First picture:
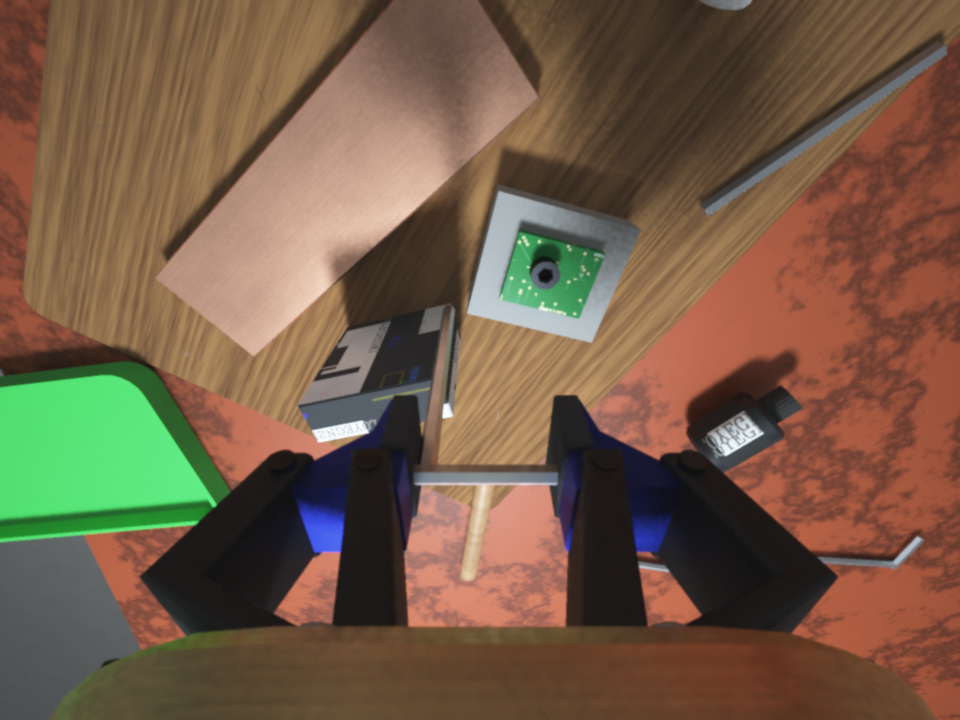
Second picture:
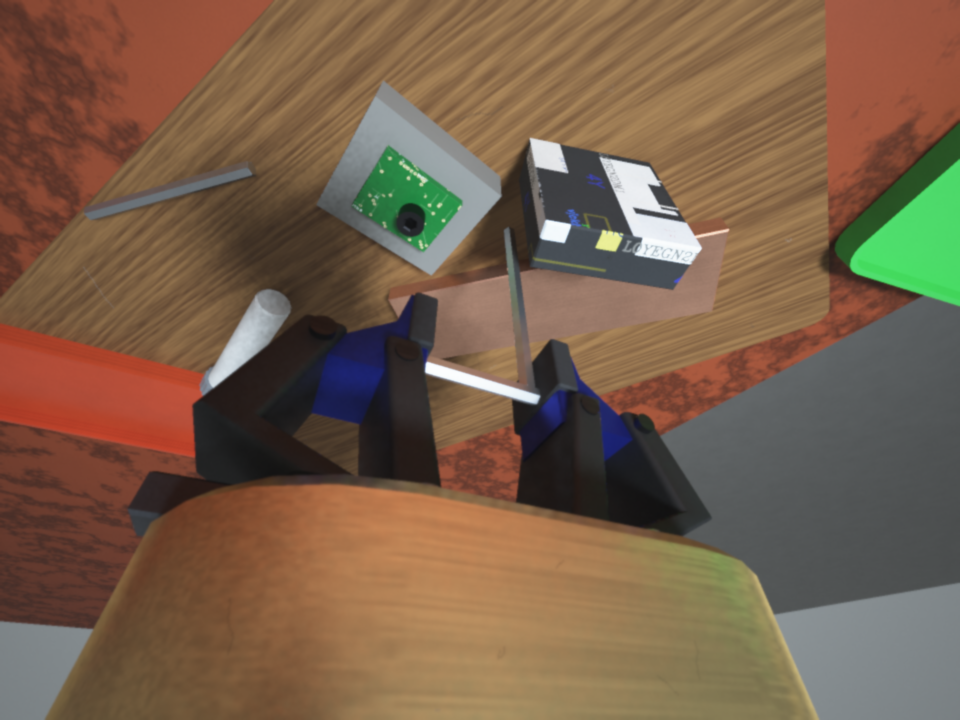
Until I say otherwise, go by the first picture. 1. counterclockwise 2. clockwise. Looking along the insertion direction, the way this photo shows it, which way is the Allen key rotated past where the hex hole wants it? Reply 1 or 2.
1

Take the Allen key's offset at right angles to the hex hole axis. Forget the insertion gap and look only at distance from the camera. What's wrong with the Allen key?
Too far from the camera.

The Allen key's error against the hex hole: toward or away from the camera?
Away

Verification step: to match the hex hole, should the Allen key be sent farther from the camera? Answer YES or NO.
NO

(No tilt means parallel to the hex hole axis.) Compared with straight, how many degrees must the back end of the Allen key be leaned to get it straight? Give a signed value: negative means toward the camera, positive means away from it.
-3°

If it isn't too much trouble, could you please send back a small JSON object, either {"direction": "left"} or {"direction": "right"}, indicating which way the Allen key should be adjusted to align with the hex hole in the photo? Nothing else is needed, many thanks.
{"direction": "right"}

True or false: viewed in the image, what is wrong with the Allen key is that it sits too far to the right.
False

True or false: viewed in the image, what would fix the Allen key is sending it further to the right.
True
